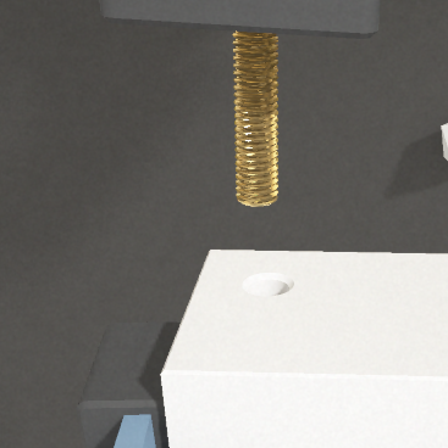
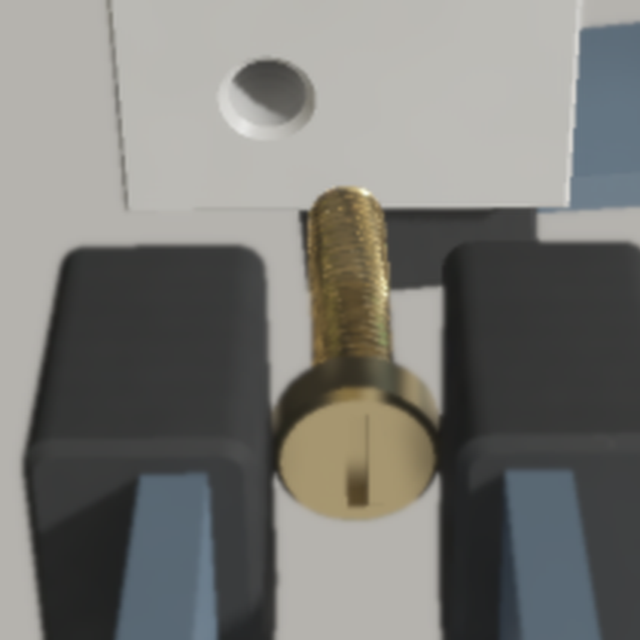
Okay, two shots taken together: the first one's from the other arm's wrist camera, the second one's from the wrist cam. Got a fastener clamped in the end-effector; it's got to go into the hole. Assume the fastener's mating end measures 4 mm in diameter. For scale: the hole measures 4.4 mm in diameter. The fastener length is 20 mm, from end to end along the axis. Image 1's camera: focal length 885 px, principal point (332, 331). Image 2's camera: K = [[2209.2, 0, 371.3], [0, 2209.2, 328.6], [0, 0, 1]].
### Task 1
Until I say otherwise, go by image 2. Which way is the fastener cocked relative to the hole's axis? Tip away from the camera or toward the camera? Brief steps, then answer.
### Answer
Tip at (346, 216)
20 mm back along its center line: (357, 458)
If it were straight, that would be at (347, 472)
The difference has a component of 13.4 px toward the camera
At about 16.95 px/mm, that's 13.4 / 16.95 = 0.8 mm
Its back end leans asin(0.8 / 20) = 2° that way, so its tip points away from the camera
Answer: Away
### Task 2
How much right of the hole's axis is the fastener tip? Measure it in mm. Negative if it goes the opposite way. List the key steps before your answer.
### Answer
Tip at (346, 216), hole at (267, 99)
Gap along the axis ≈ 11.3 mm
Pushed straight in, it lands at (345, 100)
Its miss has a component of 78.4 px right
Scale that way ≈ 17.93 px/mm
Offset = 78.4 / 17.93 = 4.4 mm
Answer: 4.4
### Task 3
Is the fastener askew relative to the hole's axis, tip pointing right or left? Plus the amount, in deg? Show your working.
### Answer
Tip at (346, 216)
20 mm back along its center line: (357, 458)
If it were straight, that would be at (347, 472)
The difference has a component of 9.5 px right
At about 22.47 px/mm, that's 9.5 / 22.47 = 0.4 mm
Its back end leans asin(0.4 / 20) = 1° that way, so its tip points left
Answer: Left, 1 degree
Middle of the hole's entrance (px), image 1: (268, 284)
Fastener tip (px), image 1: (257, 198)
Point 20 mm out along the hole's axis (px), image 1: (259, 94)
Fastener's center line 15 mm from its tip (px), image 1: (255, 35)
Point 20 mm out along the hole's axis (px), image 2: (256, 316)
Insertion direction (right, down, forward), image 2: [-0.01, -0.61, 0.79]
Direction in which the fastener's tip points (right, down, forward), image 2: [-0.03, -0.58, 0.81]
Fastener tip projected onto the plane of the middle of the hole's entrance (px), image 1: (262, 304)
